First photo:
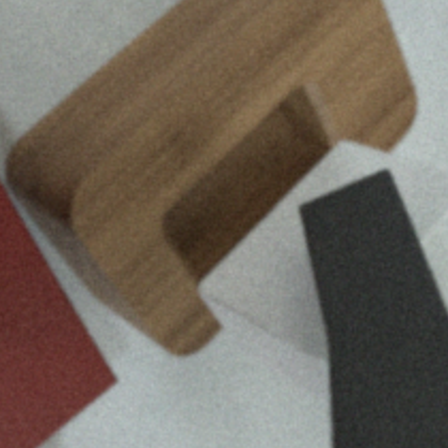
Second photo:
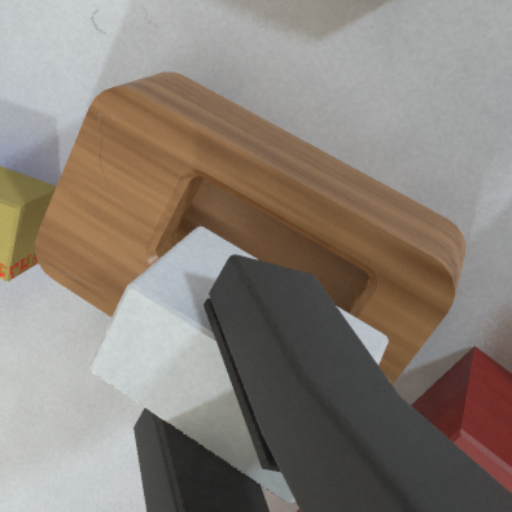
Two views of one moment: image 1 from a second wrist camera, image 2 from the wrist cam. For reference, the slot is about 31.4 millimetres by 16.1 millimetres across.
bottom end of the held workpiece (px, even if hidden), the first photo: (292, 245)
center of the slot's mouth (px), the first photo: (260, 187)
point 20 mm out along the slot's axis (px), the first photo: (354, 228)
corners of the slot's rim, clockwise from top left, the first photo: (163, 221), (308, 83), (342, 158), (211, 293)
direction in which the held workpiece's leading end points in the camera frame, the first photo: [-0.58, -0.26, 0.77]
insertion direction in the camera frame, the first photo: [-0.60, -0.29, 0.74]
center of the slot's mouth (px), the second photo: (254, 267)
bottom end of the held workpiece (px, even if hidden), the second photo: (267, 318)
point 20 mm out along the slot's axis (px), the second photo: (213, 310)
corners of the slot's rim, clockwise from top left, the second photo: (191, 174), (372, 278), (316, 360), (149, 256)
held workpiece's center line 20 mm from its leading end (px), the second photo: (220, 380)
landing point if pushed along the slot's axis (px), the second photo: (290, 287)
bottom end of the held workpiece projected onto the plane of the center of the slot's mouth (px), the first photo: (232, 216)
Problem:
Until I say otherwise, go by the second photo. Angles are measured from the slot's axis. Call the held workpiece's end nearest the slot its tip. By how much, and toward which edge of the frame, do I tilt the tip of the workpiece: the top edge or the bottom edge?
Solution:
2.2° toward the bottom edge
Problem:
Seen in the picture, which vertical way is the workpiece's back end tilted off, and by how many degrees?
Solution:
Down, 2.2°
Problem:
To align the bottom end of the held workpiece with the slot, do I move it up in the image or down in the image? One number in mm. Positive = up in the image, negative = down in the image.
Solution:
2.4
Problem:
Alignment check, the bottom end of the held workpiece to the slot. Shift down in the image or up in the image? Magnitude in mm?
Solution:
up, 2.4 mm
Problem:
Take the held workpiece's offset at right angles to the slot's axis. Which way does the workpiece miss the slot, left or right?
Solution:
right
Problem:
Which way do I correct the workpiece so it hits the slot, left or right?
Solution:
left
